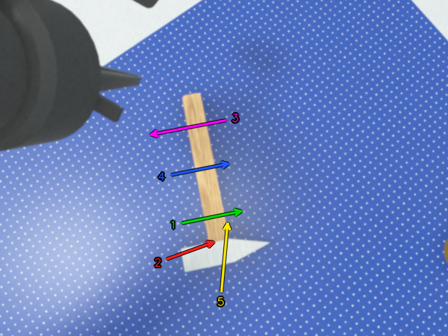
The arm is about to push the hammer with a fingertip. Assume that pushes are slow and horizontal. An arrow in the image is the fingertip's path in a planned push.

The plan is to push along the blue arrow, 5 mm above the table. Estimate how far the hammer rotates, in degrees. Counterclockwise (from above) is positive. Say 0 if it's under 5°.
-23

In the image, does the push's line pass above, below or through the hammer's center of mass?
Above it

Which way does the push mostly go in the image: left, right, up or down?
right

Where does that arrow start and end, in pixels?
From (171, 174) to (228, 163)
